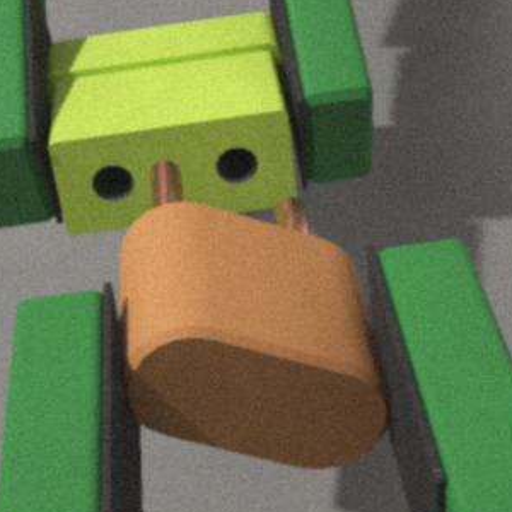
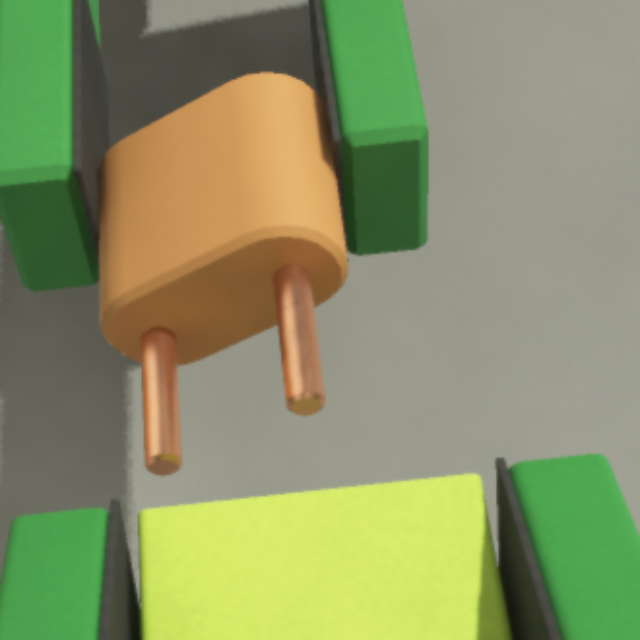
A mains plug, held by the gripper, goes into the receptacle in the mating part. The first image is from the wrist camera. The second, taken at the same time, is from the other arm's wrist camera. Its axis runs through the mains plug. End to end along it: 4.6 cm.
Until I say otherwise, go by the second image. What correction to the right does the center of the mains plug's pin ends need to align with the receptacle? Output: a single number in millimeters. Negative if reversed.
+7.7
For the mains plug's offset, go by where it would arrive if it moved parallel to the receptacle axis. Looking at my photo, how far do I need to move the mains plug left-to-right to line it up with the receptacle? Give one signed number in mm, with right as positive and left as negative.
+7.7 mm
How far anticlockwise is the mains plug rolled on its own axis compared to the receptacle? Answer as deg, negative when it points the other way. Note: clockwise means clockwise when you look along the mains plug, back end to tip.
-28
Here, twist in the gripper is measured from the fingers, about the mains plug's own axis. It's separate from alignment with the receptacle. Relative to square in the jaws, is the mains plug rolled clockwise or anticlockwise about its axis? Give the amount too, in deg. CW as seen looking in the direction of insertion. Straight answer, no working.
Clockwise, 28 degrees
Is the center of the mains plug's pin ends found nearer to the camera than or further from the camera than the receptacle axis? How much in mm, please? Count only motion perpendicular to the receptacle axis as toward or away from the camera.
Nearer, 2.8 mm
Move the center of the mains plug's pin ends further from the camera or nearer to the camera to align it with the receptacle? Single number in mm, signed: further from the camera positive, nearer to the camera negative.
+2.8
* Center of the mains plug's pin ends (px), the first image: (228, 189)
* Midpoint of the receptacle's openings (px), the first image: (175, 174)
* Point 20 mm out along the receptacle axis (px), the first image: (180, 249)
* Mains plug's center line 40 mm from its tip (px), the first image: (254, 372)
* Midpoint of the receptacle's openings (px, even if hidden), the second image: (313, 532)
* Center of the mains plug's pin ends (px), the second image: (233, 438)
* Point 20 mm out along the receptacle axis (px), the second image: (296, 382)
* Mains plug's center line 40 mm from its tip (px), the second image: (213, 176)
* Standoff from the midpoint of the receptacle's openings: 11.2 mm
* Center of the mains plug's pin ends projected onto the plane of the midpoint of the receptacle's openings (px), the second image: (240, 525)
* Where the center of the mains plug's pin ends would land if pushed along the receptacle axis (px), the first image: (222, 150)
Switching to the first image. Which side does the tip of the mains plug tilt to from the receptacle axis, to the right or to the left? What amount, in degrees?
0 degrees
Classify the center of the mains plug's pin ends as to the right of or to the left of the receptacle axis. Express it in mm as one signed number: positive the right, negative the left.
+7.5
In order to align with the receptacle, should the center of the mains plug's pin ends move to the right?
No
